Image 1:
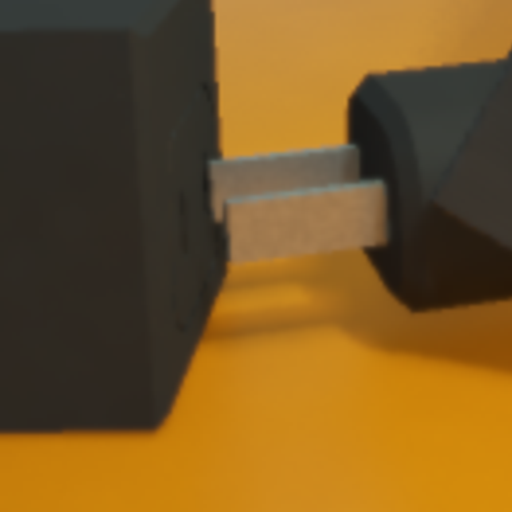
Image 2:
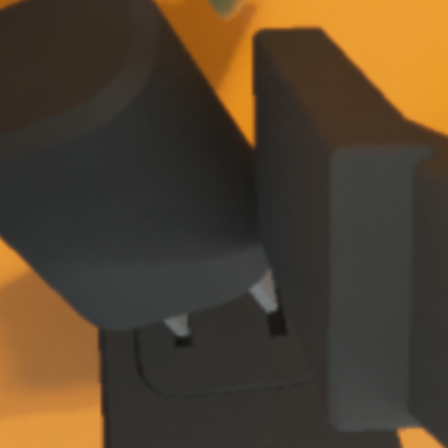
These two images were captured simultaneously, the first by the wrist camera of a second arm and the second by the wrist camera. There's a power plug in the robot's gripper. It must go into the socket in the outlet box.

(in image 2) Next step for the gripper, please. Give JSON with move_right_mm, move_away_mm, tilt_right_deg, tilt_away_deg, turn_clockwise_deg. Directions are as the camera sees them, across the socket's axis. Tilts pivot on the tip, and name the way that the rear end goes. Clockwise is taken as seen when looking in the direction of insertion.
{"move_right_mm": 0.0, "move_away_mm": -0.9, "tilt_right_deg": 17, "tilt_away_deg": 0, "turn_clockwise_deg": 0}
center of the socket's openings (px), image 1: [195, 202]
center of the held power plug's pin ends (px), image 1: [216, 211]
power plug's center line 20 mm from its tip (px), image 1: [404, 187]
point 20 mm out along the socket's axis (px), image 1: [389, 200]
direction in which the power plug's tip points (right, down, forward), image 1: [-0.97, 0.09, -0.24]
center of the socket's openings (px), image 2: [227, 317]
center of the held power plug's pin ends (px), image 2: [225, 303]
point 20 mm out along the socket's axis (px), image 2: [212, 234]
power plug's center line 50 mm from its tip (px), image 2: [46, 88]
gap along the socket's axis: 2 mm
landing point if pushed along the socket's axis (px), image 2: [226, 311]
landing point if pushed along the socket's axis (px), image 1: [195, 211]
